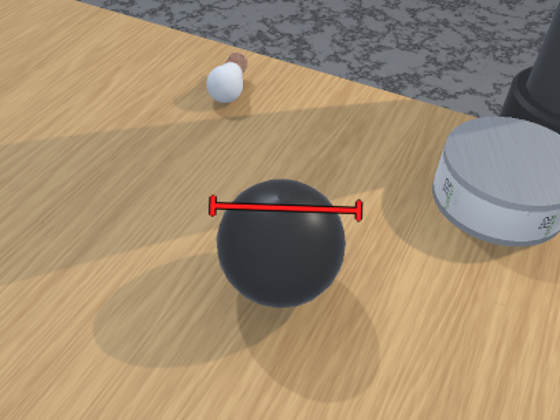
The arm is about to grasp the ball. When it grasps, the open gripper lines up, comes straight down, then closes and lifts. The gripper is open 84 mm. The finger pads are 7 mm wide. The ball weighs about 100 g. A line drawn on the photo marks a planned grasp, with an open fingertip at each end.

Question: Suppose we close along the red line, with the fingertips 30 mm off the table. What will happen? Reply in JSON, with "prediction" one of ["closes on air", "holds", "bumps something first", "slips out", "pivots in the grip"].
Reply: {"prediction": "slips out"}
